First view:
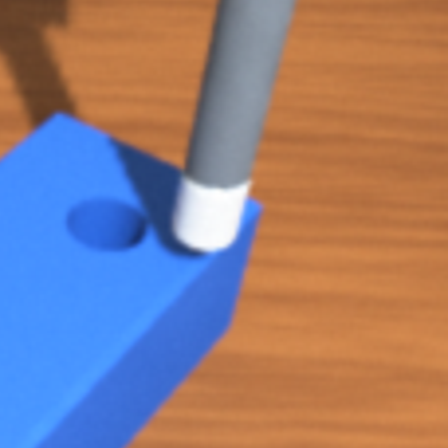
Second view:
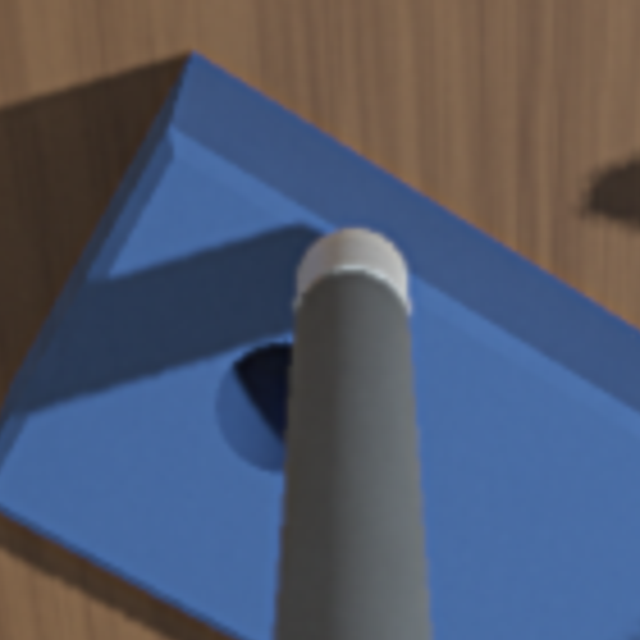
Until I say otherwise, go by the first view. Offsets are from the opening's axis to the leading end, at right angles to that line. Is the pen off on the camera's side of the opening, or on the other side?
the camera's side

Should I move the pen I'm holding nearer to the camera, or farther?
I should move it farther.

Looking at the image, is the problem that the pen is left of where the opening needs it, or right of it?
It's right of it.

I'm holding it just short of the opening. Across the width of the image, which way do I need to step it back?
To the left.
